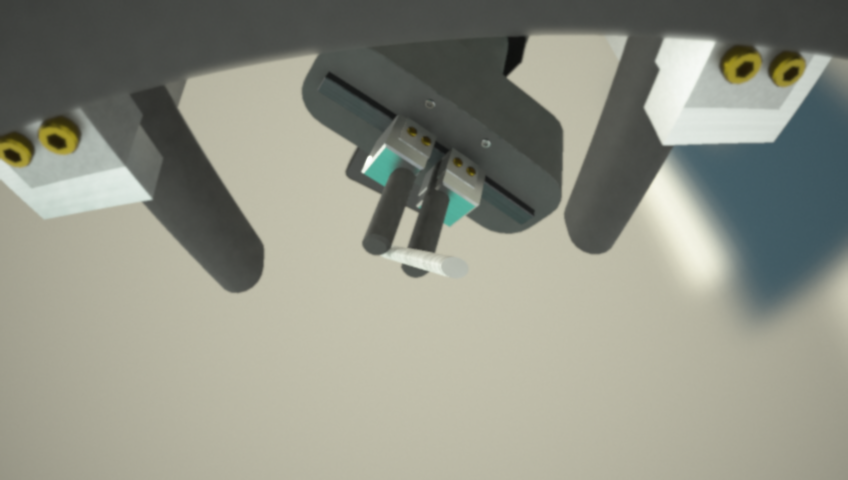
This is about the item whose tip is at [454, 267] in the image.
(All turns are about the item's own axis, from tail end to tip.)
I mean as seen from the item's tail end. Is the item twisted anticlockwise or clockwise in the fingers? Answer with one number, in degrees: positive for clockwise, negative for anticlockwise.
+17
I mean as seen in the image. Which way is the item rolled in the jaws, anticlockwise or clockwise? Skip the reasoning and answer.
anticlockwise
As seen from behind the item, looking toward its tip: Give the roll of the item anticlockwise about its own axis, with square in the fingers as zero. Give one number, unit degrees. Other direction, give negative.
-17
